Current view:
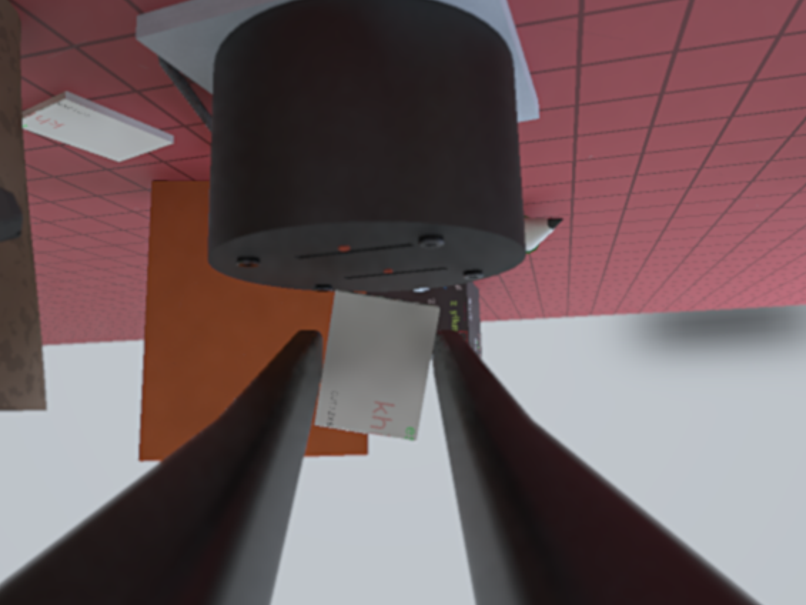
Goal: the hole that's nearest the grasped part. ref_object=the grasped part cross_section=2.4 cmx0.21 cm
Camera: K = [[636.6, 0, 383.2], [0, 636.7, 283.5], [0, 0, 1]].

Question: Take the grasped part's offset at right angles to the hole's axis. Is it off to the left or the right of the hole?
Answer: left

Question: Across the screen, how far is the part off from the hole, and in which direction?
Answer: 1.6 mm to the left

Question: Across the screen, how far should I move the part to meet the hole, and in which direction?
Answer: 1.6 mm to the right

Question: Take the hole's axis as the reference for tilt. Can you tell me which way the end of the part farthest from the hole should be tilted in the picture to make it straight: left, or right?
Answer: Right

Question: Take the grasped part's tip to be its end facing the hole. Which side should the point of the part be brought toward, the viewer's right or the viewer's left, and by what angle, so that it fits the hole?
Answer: The viewer's left, 11°

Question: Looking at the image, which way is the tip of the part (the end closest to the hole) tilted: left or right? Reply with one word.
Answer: right

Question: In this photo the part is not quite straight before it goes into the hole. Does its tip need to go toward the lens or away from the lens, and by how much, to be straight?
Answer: Away from the lens, 17°

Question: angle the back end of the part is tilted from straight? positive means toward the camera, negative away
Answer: -17°

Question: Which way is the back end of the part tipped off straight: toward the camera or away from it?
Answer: The back end is tipped away from the camera.

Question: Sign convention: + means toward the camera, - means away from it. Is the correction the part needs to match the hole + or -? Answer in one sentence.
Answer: The correction is +.
